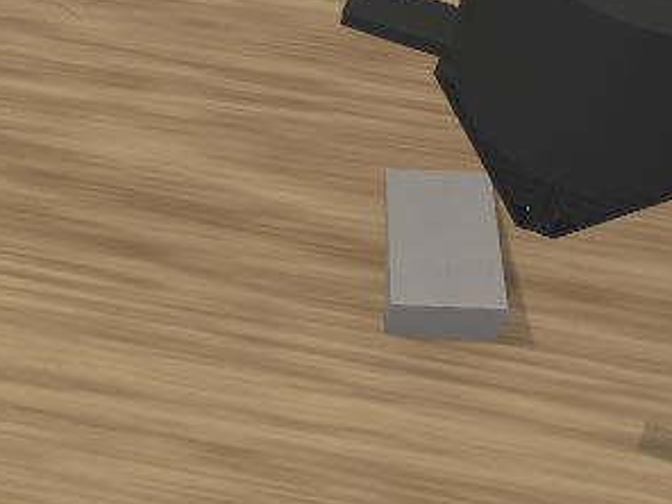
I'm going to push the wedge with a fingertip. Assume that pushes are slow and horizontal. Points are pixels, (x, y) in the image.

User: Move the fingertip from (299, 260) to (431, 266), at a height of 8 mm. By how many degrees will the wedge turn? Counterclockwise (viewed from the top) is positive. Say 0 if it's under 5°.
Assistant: 0

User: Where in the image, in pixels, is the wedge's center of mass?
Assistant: (441, 264)

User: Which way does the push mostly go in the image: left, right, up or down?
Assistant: right
